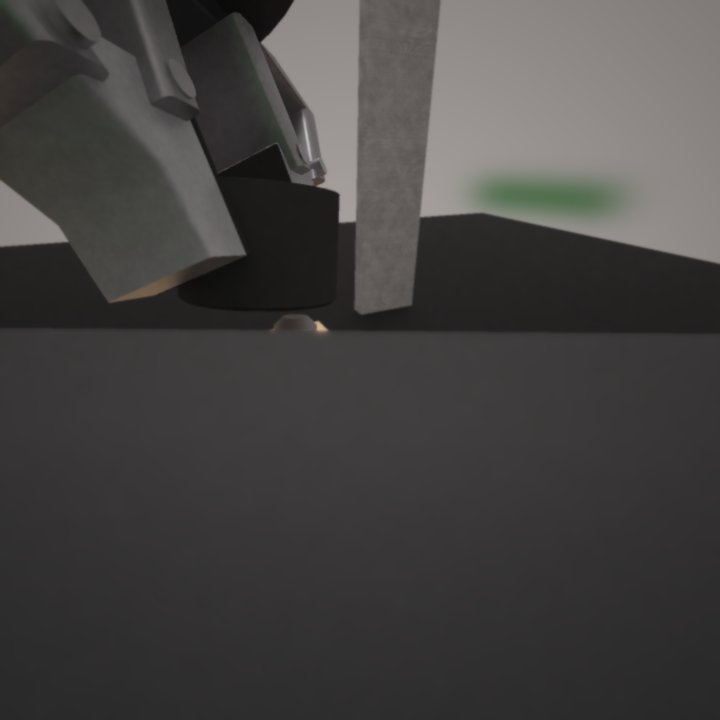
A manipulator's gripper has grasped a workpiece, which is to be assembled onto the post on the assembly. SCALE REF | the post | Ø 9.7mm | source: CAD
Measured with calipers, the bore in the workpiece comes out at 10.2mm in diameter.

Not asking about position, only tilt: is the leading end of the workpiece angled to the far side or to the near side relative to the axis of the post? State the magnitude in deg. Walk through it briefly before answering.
Leading end at (261, 298)
20 mm back along its center line: (258, 194)
If it were straight, that would be at (254, 194)
The difference has a component of 0.2 px to the near side
At about 0.66 px/mm, that's 0.2 / 0.66 = 0.3 mm
Its tail end leans asin(0.3 / 20) = 1° that way, so its leading end points to the far side
=> 1 deg to the far side
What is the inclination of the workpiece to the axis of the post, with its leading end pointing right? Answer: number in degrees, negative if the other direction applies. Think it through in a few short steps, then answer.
Leading end at (261, 298)
20 mm back along its center line: (258, 194)
If it were straight, that would be at (254, 194)
The difference has a component of 4.2 px right
At about 5.34 px/mm, that's 4.2 / 5.34 = 0.8 mm
Its tail end leans asin(0.8 / 20) = 2° that way, so its leading end points left
=> -2
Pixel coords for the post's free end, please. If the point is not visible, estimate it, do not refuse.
(295, 316)
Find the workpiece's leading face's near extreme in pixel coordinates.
(257, 312)
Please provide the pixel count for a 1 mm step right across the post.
4.5
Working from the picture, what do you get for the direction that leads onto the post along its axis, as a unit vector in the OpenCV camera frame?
[-0.01, 0.96, 0.29]
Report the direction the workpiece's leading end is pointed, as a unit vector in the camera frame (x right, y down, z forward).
[-0.05, 0.95, 0.30]
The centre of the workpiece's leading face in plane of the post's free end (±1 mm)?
no
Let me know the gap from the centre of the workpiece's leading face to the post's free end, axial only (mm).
4.8
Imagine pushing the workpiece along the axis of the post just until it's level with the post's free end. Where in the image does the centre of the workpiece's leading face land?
(262, 320)
